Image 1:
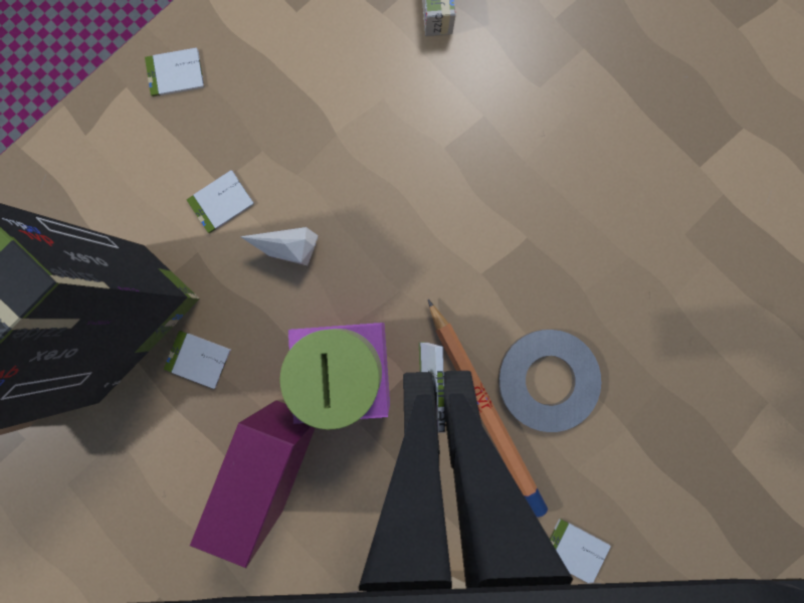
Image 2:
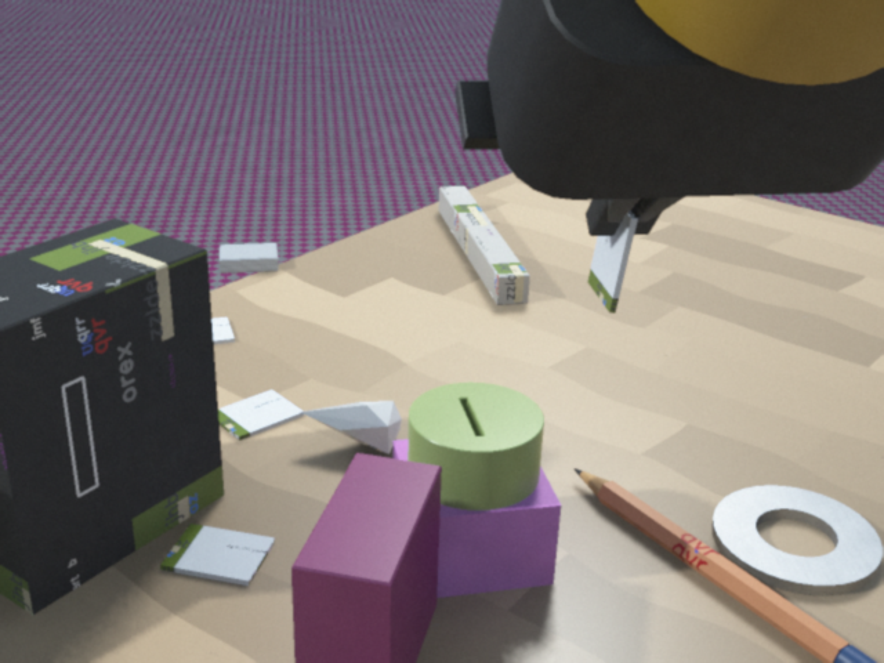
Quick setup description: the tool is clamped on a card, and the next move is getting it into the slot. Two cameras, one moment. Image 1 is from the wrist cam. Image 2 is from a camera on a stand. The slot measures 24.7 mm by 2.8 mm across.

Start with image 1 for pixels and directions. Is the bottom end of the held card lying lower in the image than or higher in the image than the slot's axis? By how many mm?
Higher, 7.5 mm

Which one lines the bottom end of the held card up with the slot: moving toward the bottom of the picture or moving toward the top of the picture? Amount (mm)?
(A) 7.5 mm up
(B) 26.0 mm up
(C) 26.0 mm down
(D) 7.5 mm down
D

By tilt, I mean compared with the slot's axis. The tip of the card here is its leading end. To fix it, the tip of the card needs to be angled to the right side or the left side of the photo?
It needs to be angled to the right side.

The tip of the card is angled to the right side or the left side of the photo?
It is angled to the left side.

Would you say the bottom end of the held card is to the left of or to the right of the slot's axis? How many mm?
Right, 42.2 mm

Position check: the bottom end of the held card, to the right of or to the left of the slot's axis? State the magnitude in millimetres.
Right, 42.2 mm
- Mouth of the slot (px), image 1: (325, 381)
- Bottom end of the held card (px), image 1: (422, 375)
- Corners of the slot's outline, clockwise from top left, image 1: (320, 353), (326, 353), (330, 408), (324, 408)
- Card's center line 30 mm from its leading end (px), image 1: (439, 388)
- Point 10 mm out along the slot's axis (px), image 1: (321, 384)
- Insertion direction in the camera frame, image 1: [0.00, 0.05, 1.00]
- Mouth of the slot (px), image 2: (471, 416)
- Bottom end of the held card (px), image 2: (600, 297)
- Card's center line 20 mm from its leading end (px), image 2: (614, 240)
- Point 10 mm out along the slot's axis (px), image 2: (472, 389)
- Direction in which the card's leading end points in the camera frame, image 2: [-0.15, 0.90, 0.42]
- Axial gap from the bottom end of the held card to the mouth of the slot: 38.2 mm
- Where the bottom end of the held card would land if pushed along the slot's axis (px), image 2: (590, 399)
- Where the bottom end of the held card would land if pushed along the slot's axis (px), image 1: (418, 364)

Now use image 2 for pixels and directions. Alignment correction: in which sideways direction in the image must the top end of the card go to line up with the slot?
Left

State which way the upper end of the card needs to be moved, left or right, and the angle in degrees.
Left, 6 degrees

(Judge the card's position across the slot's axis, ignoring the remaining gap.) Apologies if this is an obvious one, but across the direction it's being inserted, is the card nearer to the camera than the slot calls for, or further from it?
further

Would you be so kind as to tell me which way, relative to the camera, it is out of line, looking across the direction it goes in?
Away from the camera
